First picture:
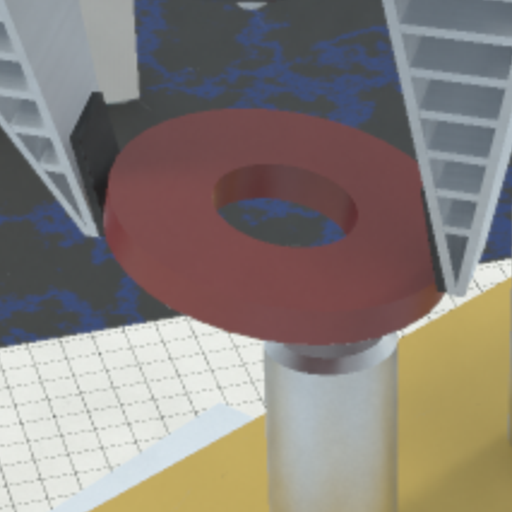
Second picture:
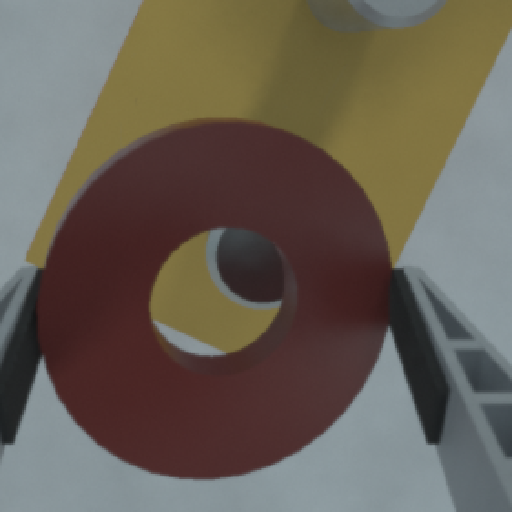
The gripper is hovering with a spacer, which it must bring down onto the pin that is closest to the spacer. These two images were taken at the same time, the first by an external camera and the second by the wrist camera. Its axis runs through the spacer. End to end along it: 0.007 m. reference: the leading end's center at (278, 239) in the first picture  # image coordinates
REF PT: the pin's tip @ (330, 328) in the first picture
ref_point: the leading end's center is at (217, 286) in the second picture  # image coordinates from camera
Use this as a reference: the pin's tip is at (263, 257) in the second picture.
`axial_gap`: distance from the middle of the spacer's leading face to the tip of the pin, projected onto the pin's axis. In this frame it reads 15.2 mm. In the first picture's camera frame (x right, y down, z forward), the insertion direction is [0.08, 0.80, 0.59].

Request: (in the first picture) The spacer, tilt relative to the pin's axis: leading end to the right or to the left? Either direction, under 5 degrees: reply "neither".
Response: left

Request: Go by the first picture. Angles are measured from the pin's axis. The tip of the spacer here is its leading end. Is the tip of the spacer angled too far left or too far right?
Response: Too far left

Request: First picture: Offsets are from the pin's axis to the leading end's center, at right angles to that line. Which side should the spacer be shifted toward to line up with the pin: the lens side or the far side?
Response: the lens side

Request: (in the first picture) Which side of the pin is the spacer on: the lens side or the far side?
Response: the far side

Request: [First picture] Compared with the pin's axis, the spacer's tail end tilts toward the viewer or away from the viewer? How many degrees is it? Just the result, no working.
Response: toward, 4 degrees

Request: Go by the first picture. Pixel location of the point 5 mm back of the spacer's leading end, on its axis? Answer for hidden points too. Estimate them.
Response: (283, 214)

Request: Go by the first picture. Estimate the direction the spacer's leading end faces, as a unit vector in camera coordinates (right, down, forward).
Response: [-0.11, 0.75, 0.65]

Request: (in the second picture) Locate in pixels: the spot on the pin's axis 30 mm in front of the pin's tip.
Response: (277, 326)

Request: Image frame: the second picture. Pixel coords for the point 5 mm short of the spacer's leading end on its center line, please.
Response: (223, 297)

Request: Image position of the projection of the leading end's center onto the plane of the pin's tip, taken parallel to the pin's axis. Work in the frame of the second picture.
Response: (217, 256)

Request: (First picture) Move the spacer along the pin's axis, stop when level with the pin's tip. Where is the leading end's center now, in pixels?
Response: (280, 319)
